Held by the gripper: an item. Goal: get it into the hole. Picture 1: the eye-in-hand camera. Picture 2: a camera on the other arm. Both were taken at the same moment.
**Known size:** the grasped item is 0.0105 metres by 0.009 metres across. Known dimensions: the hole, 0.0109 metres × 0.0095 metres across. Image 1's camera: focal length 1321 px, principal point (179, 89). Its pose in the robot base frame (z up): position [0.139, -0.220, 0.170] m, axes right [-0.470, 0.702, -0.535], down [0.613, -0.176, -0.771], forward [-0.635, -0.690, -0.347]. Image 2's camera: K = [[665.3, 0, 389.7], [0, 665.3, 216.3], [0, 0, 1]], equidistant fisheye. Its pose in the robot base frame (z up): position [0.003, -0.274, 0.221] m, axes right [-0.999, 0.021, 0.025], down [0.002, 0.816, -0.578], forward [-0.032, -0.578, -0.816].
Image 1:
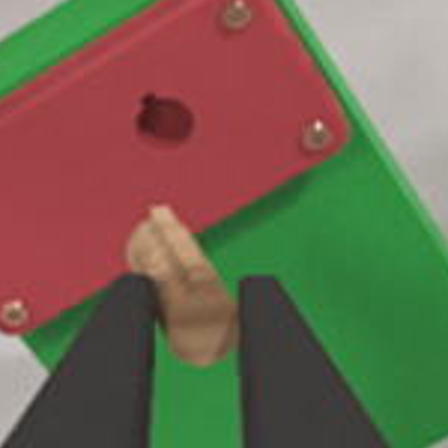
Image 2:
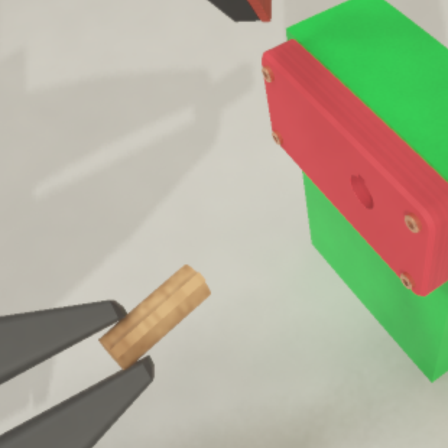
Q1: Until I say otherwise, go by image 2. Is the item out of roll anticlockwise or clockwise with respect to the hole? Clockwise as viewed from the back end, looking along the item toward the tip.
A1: clockwise

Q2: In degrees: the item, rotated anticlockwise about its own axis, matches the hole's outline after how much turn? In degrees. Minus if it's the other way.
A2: 32

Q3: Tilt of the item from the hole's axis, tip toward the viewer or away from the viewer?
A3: away

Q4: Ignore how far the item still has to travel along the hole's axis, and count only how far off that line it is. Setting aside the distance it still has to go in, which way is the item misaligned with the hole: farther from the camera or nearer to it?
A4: Nearer

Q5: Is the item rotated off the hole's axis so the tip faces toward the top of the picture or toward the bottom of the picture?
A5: up

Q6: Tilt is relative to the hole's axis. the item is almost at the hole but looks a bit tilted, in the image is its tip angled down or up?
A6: its tip is angled up.

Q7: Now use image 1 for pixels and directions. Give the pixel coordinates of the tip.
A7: (160, 249)

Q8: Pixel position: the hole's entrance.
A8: (165, 125)

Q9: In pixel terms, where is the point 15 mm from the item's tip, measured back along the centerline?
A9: (184, 292)

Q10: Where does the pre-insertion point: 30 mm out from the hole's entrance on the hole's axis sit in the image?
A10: (173, 209)

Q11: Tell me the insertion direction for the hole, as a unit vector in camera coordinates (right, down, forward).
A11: [-0.05, -0.38, 0.92]

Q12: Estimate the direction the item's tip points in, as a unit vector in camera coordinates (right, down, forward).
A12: [-0.21, -0.23, 0.95]

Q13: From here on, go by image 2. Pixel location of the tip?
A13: (197, 279)

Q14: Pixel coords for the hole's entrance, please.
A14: (361, 192)

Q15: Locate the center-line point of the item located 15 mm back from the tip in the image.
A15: (148, 323)

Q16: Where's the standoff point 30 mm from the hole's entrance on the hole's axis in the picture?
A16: (258, 254)

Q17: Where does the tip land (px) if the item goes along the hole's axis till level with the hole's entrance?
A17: (359, 182)

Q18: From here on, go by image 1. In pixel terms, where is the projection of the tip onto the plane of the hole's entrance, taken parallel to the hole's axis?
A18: (150, 112)

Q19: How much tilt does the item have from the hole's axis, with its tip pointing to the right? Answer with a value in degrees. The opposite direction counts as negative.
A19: -10

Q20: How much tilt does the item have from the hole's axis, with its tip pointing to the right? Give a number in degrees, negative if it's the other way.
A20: -10
